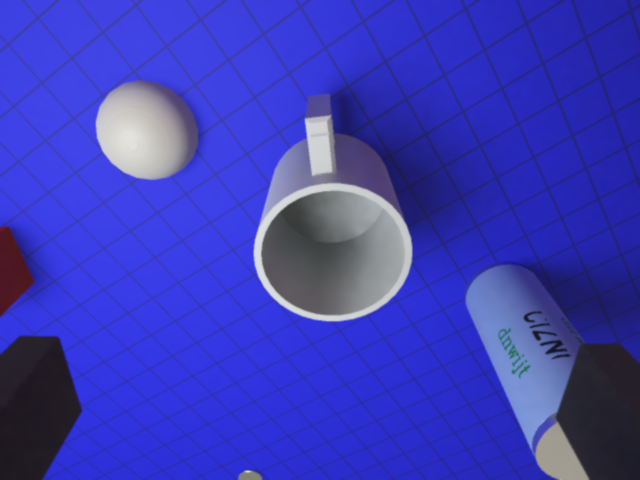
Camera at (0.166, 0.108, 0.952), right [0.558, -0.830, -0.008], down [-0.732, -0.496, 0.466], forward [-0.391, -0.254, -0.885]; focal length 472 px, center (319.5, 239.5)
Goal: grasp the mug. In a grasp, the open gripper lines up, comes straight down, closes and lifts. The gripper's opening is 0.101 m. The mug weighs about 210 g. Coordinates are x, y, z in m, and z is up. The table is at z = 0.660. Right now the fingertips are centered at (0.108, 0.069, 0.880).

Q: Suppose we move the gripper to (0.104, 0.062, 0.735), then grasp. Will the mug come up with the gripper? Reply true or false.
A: false

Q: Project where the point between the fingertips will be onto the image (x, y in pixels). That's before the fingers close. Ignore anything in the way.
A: (330, 171)

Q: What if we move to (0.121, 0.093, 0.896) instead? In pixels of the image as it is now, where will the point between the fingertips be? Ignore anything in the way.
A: (238, 337)

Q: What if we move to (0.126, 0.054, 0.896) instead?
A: (456, 421)
